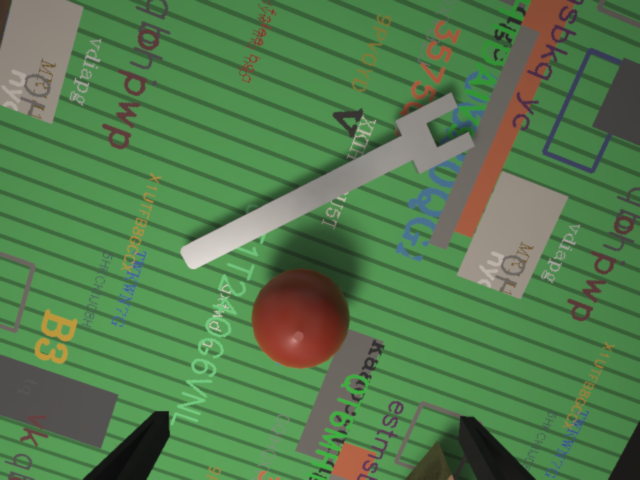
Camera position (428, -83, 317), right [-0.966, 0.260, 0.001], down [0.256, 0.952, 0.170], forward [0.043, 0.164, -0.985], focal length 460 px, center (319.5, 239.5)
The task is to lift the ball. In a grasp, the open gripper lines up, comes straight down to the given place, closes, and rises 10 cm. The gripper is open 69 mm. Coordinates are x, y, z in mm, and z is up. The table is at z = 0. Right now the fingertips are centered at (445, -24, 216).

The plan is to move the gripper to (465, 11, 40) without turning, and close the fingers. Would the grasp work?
Yes
